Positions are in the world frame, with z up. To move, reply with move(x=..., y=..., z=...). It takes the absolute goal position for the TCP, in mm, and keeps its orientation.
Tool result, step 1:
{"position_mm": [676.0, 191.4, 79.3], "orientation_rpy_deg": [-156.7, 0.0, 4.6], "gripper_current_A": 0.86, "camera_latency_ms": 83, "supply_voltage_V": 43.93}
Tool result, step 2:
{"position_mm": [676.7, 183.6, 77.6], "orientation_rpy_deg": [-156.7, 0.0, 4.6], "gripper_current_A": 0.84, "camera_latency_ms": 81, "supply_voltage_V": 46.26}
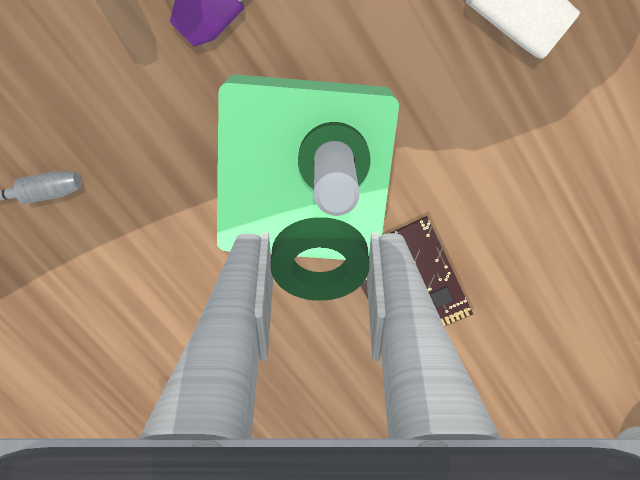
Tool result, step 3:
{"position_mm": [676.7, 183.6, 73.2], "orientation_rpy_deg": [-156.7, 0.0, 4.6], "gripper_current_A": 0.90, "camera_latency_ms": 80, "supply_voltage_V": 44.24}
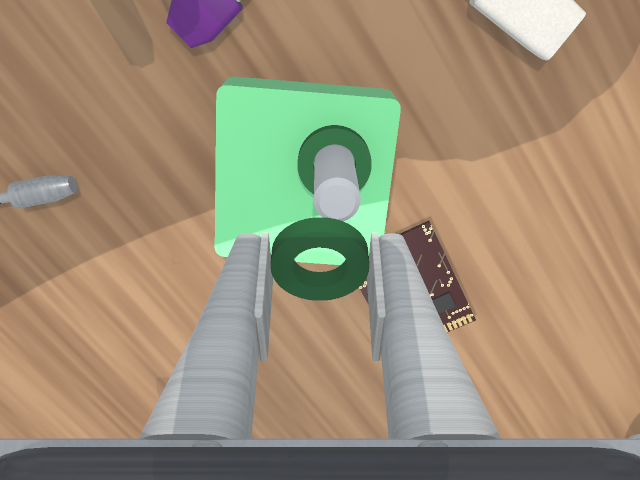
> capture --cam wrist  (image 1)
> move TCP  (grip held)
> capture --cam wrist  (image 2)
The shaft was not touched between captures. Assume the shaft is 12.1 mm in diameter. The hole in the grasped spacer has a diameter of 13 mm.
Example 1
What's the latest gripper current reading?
0.90 A
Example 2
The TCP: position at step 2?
[676.7, 183.6, 77.6]
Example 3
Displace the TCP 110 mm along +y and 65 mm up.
move(x=676.7, y=293.6, z=138.2)
